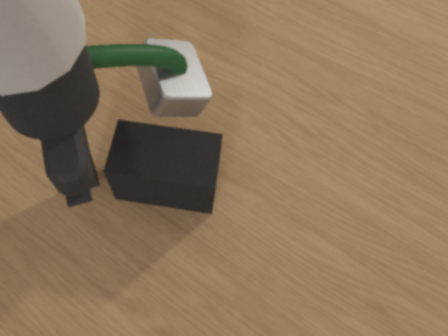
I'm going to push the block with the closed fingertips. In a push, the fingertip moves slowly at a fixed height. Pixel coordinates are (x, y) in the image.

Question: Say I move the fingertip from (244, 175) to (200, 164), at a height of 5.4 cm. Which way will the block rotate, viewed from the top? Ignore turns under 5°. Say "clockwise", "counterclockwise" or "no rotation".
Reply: no rotation
